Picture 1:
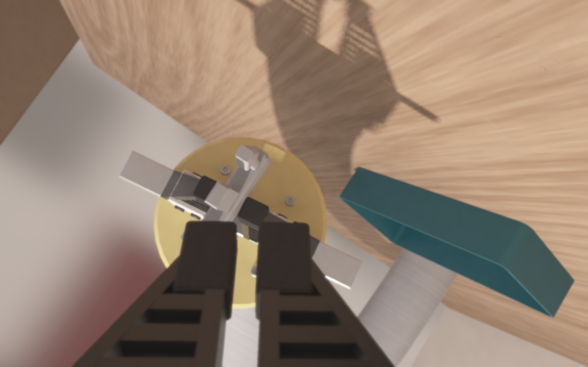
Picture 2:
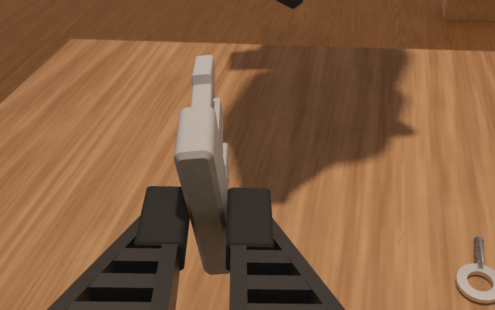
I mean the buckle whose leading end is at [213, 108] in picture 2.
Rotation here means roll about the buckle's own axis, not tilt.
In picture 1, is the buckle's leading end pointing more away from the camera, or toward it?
toward

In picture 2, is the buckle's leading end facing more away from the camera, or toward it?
away

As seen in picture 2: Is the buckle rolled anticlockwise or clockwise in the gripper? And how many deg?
anticlockwise, 7°
